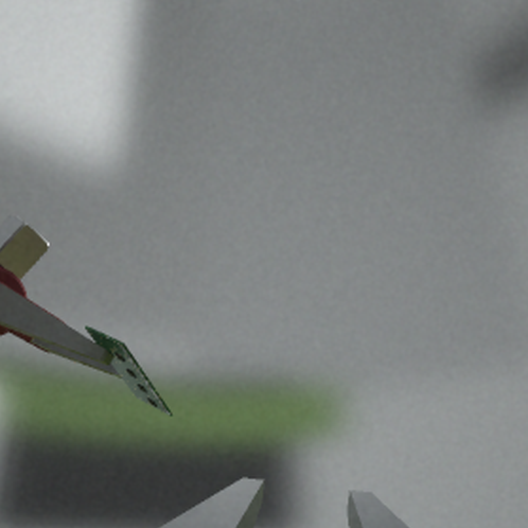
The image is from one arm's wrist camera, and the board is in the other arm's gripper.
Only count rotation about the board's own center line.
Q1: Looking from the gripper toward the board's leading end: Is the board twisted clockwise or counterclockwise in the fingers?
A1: counterclockwise
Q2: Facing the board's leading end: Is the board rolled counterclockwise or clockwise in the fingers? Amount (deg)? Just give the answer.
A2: clockwise, 18 deg
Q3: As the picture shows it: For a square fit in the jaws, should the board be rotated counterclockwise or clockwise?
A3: counterclockwise
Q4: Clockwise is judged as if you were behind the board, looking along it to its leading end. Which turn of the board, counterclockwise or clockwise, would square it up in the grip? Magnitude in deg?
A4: clockwise, 18 deg
